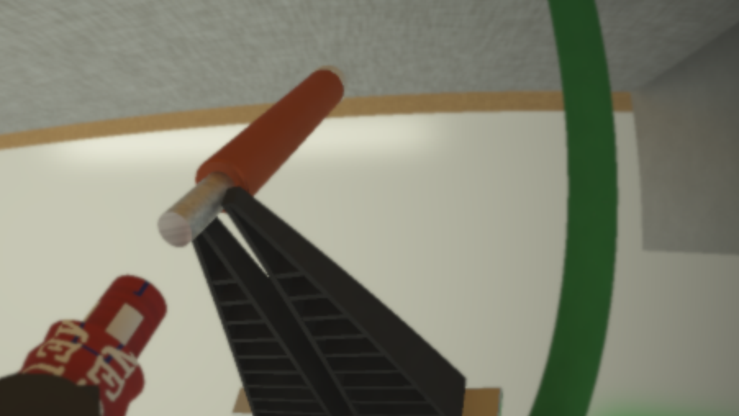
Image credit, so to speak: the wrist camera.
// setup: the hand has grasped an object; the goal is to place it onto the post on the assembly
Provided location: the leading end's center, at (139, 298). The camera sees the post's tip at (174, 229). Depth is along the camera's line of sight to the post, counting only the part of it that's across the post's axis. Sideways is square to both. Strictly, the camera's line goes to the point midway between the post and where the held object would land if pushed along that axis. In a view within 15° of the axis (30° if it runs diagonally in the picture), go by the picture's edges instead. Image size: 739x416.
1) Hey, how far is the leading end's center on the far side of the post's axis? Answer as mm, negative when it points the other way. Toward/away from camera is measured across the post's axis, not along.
12
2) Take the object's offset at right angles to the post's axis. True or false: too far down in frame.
True
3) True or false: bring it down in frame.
False
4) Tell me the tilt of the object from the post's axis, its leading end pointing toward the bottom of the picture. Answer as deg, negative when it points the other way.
-8.4
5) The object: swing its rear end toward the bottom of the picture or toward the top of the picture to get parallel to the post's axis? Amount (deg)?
Up, 8.4°
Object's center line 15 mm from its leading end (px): (104, 348)
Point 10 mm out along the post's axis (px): (148, 253)
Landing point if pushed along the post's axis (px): (163, 275)
